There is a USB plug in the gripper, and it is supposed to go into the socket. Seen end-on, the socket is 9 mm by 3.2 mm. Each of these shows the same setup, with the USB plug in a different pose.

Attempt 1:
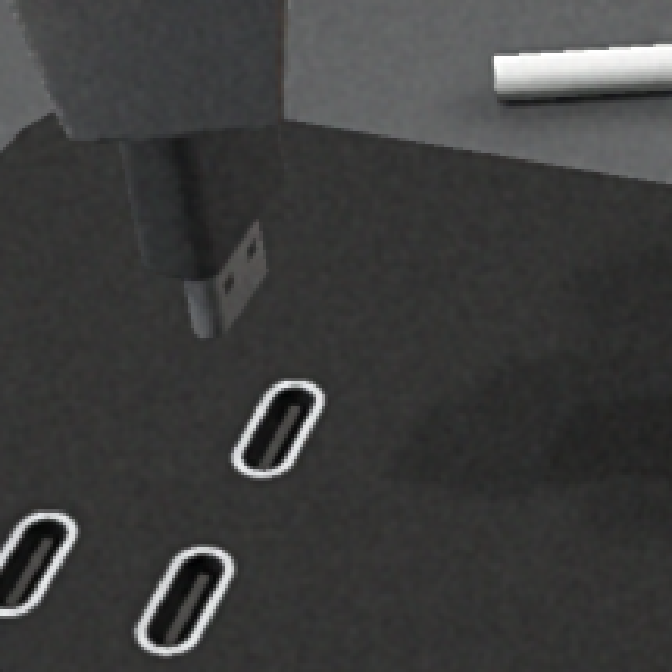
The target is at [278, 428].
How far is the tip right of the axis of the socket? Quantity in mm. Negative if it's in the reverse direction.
-2
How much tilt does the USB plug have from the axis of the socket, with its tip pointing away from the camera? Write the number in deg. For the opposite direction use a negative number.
-1
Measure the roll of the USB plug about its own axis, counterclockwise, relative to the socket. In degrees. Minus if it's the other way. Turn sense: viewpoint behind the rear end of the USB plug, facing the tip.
-4

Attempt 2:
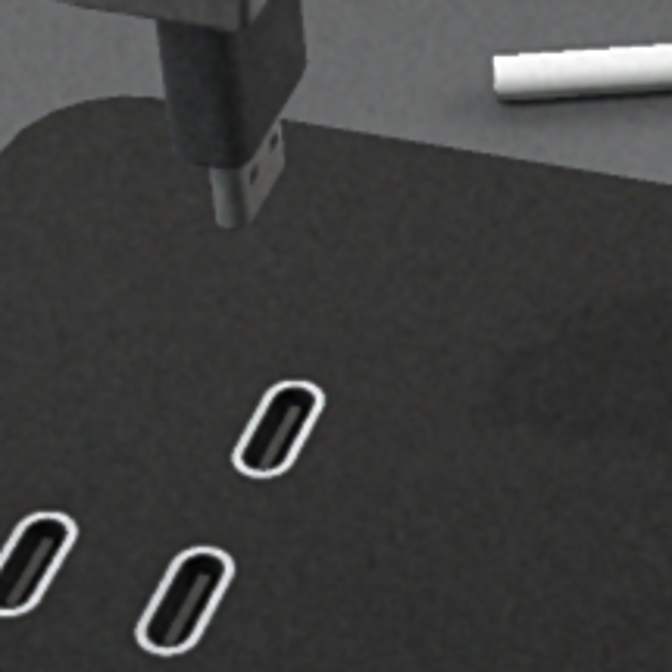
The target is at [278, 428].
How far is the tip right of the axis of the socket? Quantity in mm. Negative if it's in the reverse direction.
0
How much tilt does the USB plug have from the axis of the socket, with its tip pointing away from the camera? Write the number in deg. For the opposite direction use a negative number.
0
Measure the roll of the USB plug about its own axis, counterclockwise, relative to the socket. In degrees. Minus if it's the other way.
0

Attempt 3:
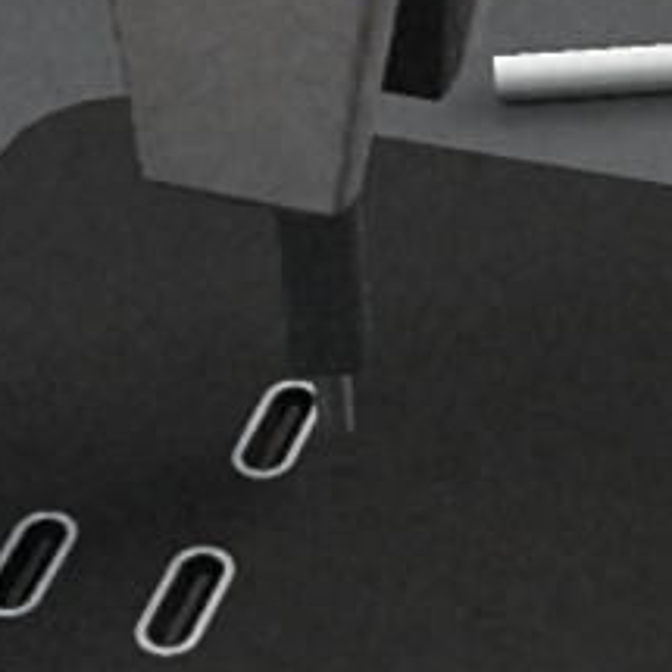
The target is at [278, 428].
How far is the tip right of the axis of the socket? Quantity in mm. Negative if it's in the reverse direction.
+4
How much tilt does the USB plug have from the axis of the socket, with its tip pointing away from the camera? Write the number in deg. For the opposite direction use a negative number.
-3
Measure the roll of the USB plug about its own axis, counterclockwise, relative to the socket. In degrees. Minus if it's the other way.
+24

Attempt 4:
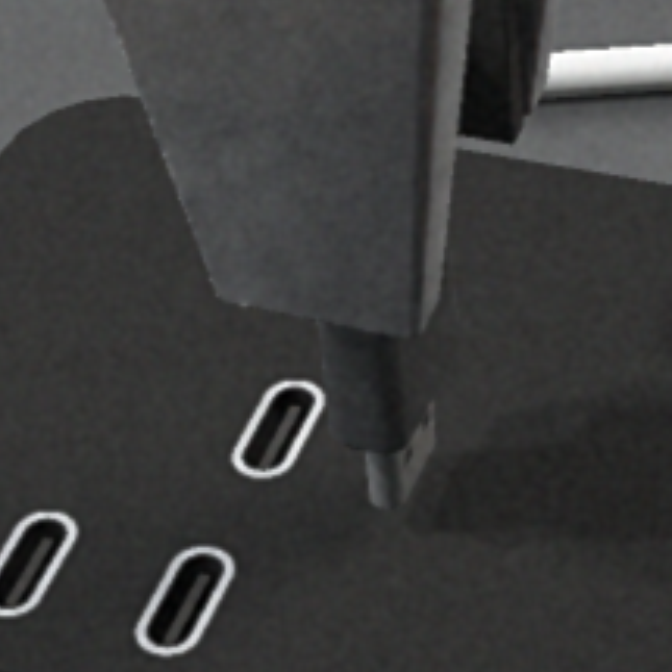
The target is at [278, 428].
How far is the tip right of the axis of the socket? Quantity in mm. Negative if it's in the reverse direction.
+8
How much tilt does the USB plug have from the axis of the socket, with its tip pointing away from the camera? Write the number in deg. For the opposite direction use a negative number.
-2
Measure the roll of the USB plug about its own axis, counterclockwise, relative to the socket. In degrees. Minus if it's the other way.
0

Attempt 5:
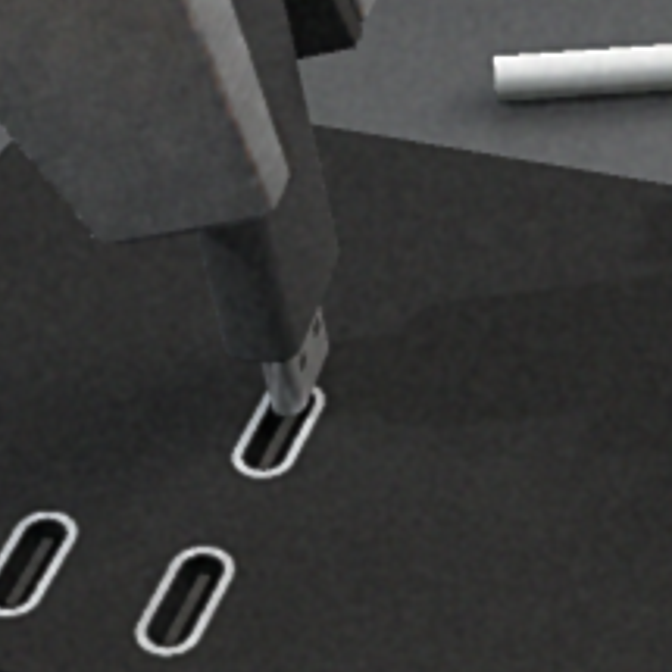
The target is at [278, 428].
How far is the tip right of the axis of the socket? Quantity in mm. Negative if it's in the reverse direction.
+2
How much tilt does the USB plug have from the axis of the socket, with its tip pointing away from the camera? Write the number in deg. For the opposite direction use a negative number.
-1
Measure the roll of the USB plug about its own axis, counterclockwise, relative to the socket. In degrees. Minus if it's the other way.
+5

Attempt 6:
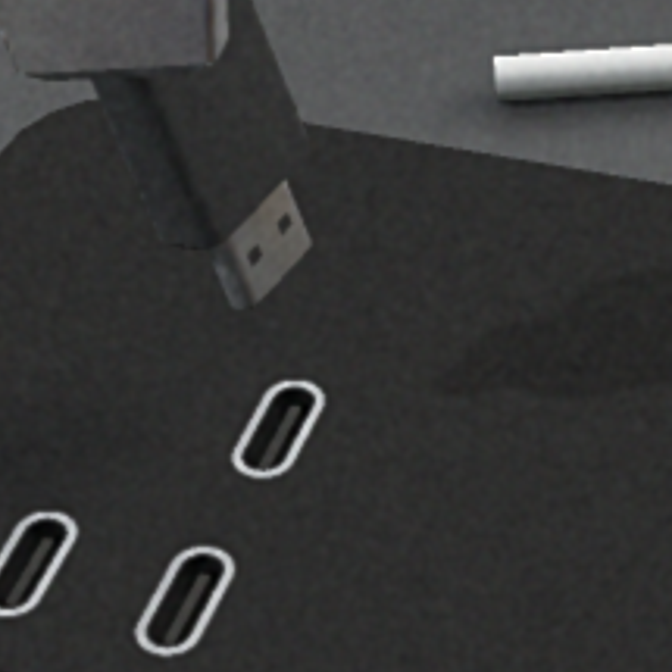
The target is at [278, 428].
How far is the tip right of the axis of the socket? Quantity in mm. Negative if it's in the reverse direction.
+1
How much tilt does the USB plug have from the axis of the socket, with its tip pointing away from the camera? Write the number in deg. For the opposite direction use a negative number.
-8
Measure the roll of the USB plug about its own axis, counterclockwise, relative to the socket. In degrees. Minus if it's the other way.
-14

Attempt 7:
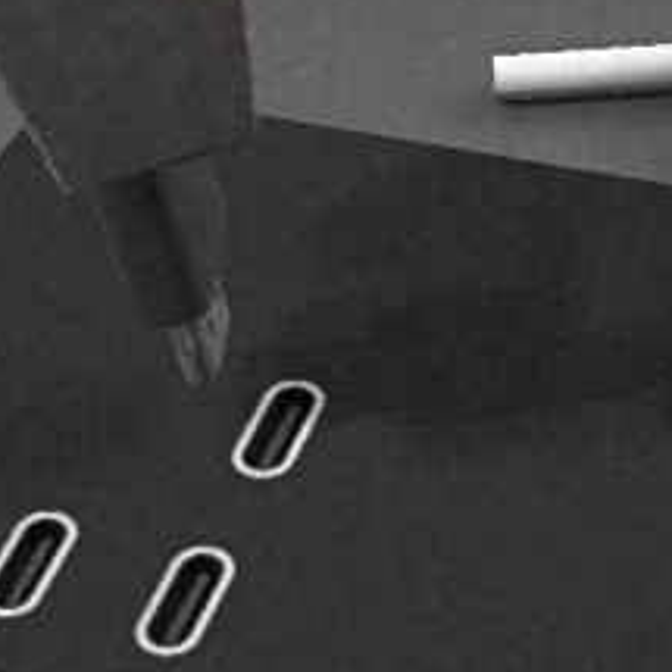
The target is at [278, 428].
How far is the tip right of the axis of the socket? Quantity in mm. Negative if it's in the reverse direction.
-4
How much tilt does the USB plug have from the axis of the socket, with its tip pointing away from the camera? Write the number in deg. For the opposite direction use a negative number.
-5
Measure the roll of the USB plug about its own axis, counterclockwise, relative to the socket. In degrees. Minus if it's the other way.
+15

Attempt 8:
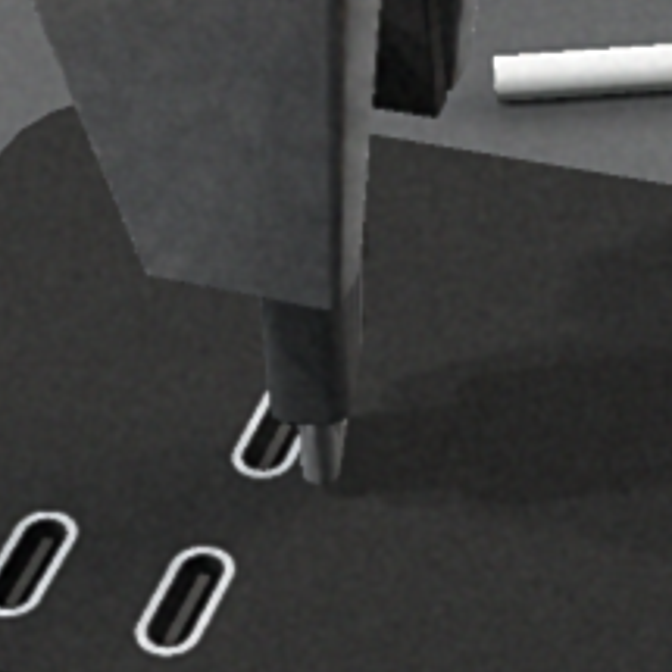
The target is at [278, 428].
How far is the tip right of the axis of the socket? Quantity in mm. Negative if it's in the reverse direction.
+3
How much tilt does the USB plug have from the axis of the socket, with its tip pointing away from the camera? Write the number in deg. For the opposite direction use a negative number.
-3
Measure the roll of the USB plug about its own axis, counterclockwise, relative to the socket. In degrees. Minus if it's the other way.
+15
